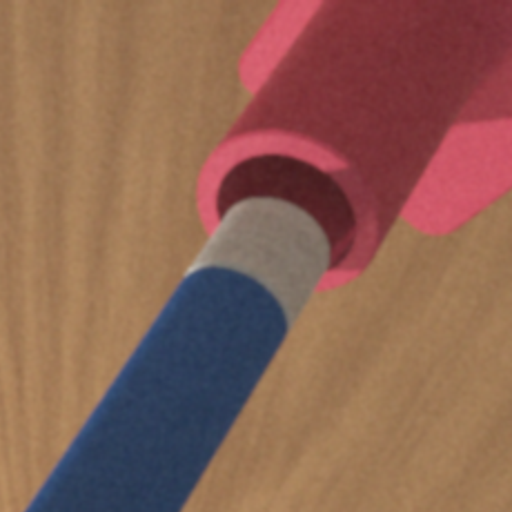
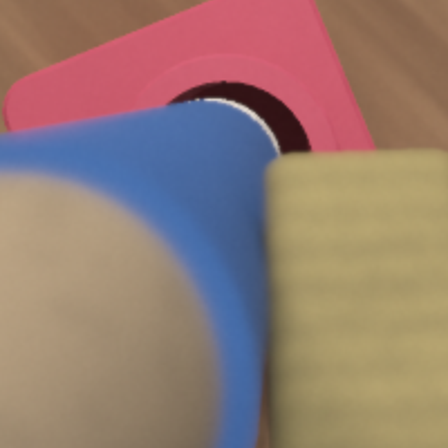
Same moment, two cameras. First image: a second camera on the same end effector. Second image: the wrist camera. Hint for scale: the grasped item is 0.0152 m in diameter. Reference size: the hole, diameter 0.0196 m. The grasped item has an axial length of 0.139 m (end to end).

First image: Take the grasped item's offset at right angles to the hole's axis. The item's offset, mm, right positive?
0.9 mm

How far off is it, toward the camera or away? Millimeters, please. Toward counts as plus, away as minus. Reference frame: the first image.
-1.0 mm
